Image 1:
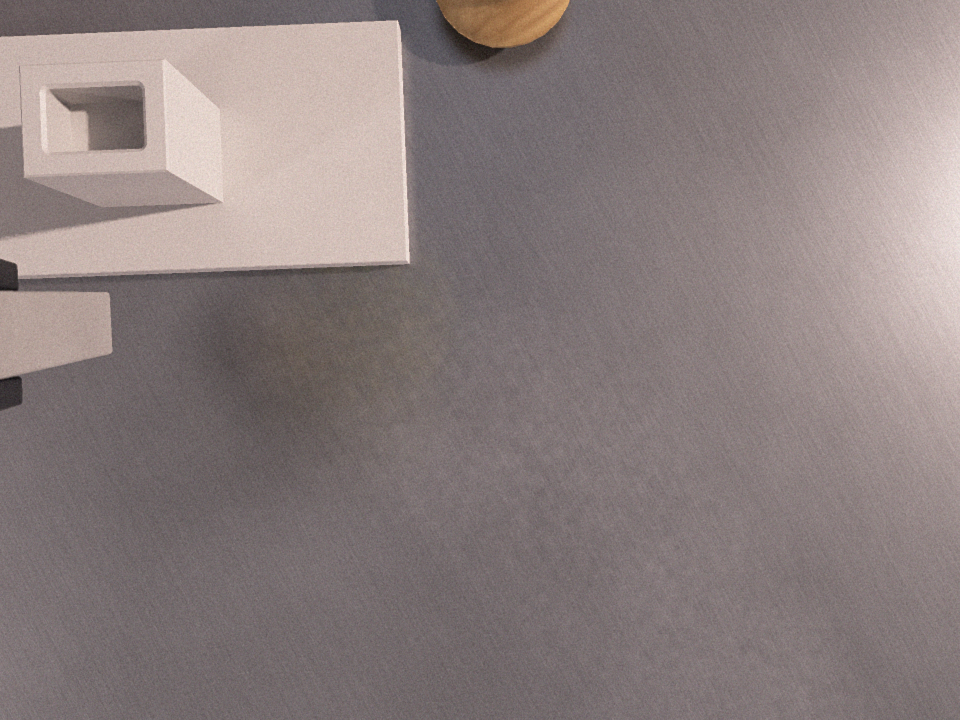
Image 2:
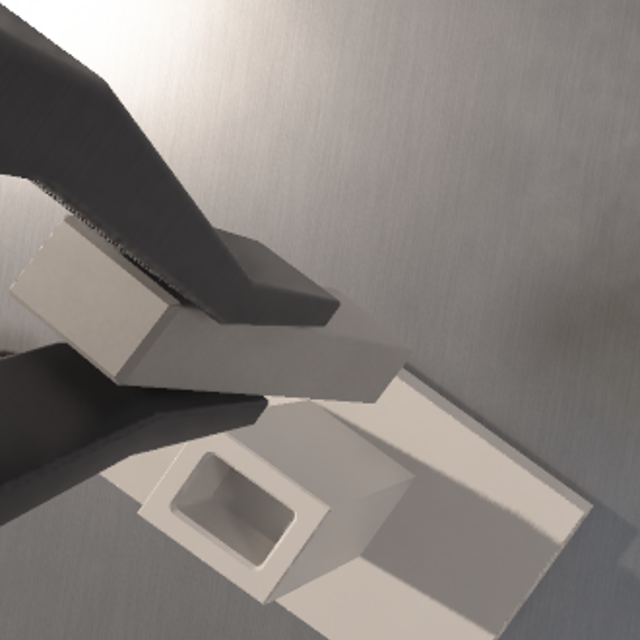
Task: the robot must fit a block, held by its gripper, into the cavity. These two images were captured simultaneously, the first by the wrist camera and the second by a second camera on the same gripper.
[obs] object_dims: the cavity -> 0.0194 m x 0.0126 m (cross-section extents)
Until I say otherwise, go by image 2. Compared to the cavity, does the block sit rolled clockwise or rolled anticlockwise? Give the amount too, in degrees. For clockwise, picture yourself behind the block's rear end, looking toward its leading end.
clockwise, 1°
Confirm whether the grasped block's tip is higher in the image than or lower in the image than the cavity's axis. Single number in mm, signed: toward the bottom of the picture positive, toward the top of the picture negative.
-24.4
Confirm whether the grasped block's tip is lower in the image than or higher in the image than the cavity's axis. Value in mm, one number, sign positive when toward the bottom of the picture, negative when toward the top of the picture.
-24.4
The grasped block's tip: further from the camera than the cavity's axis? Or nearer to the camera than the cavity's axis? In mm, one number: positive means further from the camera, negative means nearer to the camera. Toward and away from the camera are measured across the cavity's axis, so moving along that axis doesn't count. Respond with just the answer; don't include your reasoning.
-33.3
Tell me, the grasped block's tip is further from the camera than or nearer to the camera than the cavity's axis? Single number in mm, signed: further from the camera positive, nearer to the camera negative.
-33.3
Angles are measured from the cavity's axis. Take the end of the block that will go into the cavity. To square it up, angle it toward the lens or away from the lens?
Away from the lens
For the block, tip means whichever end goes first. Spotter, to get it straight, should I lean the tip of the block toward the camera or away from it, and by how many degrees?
Away from the camera, 2°
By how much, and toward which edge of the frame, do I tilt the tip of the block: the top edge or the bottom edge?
7° toward the top edge
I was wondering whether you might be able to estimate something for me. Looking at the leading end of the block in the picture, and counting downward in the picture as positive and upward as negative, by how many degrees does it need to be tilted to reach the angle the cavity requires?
-7°
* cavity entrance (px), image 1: (93, 117)
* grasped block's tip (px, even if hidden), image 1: (61, 324)
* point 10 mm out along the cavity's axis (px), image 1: (70, 104)
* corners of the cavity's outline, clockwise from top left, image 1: (43, 87), (140, 83), (143, 147), (45, 151)
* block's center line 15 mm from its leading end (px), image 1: (32, 327)
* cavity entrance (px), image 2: (233, 511)
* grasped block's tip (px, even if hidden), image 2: (356, 346)
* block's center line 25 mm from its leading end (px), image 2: (270, 330)
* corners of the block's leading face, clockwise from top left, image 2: (337, 294), (411, 351), (375, 399), (302, 341)
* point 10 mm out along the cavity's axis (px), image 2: (199, 522)
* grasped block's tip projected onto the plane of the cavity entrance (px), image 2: (377, 345)
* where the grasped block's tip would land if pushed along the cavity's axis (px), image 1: (80, 325)
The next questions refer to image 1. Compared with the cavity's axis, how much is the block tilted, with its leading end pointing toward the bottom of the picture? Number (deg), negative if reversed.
-1
